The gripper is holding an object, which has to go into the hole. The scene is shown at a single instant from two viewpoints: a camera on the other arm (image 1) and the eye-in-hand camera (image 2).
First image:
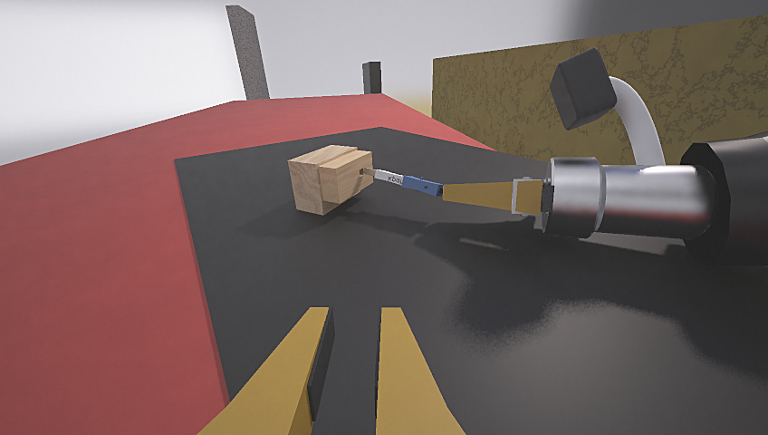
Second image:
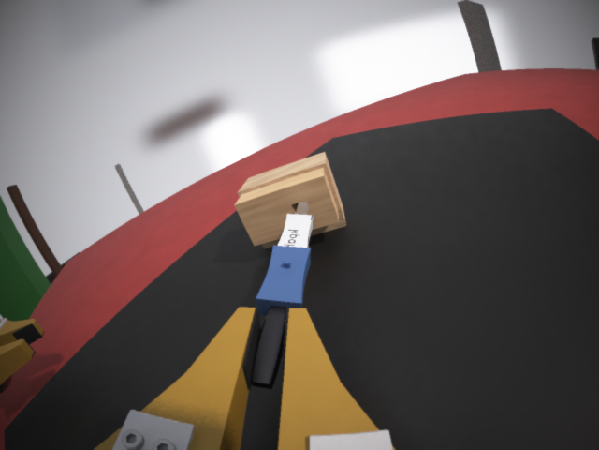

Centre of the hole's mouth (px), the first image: (361, 172)
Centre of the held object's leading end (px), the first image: (365, 170)
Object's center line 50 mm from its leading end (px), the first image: (410, 182)
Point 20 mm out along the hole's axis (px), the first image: (379, 174)
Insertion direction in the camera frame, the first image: [-0.89, -0.17, 0.43]
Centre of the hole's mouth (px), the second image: (298, 208)
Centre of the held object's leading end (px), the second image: (303, 206)
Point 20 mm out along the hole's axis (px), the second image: (295, 222)
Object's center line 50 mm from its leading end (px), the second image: (290, 260)
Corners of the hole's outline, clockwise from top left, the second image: (291, 204), (301, 201), (305, 211), (295, 214)
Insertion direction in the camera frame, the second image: [0.07, -0.47, 0.88]
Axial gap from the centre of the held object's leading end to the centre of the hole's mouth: 2.1 mm
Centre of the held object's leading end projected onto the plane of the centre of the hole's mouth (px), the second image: (303, 204)
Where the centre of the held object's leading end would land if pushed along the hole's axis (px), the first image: (363, 170)

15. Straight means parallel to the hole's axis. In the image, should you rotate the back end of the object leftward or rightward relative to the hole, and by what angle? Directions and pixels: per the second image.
Rightward, 2.5°

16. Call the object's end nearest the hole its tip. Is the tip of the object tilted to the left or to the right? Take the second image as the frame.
The tip is tilted to the right.

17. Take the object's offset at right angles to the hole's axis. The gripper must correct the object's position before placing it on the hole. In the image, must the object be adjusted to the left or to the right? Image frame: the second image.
To the left

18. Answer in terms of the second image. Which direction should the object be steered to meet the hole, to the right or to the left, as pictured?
It should be steered to the left.

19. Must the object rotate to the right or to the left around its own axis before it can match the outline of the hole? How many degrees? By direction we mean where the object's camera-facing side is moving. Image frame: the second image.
Left, 19.5°

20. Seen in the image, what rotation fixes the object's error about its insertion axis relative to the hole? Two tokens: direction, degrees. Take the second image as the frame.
anticlockwise 19.5

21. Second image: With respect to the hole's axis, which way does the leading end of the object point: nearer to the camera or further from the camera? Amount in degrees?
Nearer, 6.4°

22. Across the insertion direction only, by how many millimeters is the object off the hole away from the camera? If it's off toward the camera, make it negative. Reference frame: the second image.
-2.8 mm
